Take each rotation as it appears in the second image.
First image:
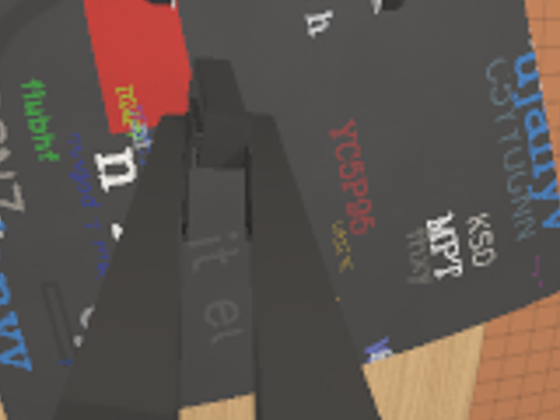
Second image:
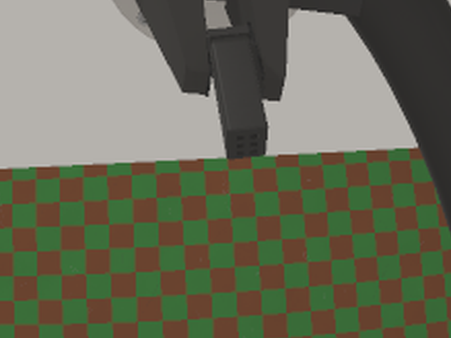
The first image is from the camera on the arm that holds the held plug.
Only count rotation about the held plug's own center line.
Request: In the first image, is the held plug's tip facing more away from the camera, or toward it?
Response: away
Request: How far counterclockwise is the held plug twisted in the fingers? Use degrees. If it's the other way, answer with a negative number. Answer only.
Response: +10
